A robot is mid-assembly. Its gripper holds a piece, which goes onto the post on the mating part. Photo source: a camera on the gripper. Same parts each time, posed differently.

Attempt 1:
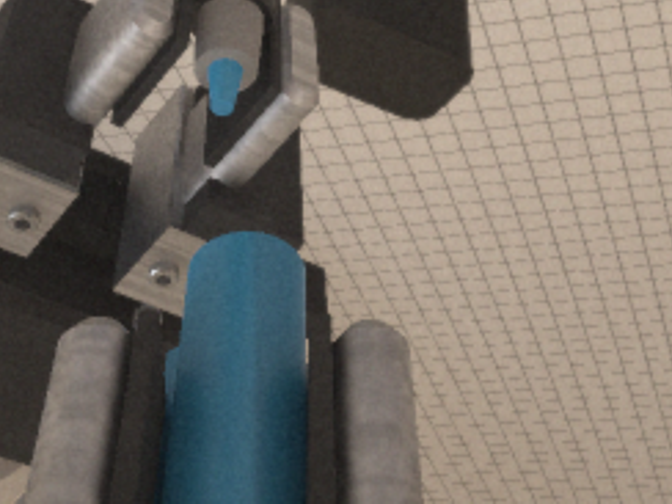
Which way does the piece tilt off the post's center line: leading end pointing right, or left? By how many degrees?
0 deg
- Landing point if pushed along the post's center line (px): (257, 77)

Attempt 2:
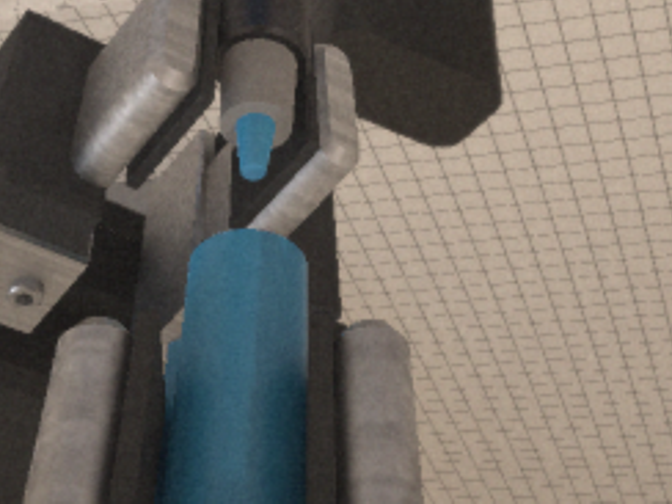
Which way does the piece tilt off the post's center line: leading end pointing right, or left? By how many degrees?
0 deg
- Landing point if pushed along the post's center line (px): (253, 171)

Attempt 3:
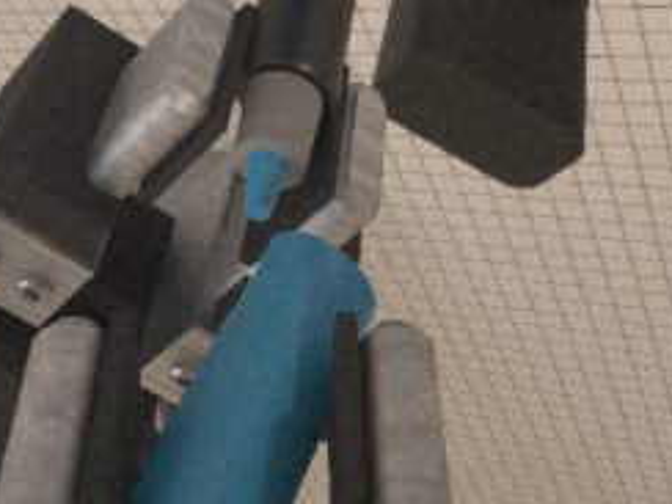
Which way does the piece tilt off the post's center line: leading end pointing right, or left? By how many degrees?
17 deg right
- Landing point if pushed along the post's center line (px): (331, 224)

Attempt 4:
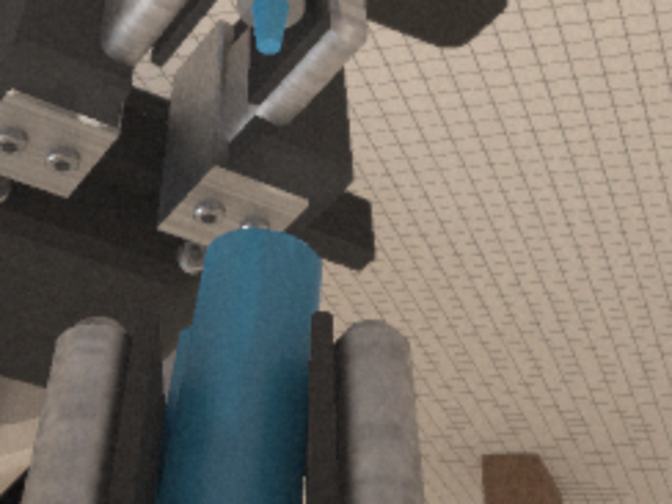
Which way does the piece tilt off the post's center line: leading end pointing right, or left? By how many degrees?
6 deg right
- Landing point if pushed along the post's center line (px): (271, 66)

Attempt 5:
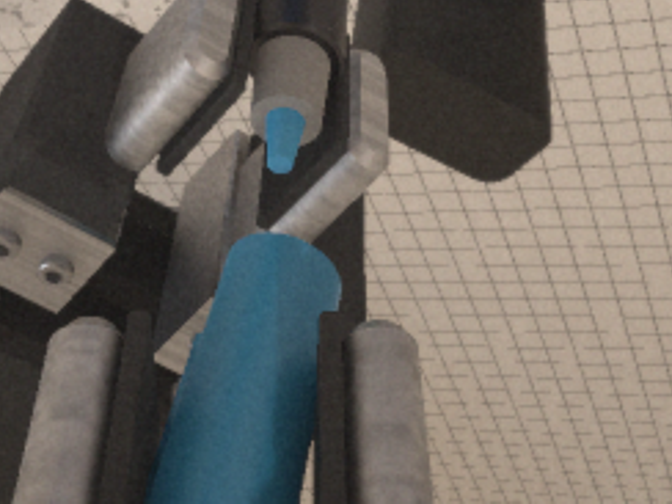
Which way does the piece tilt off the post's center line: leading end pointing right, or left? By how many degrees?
8 deg right
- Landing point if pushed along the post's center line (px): (295, 174)
